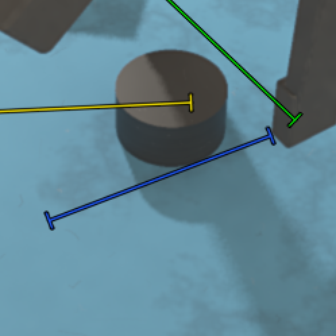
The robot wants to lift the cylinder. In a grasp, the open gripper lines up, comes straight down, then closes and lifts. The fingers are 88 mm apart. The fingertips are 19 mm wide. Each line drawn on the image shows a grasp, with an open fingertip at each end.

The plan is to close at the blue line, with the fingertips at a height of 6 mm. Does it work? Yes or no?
No
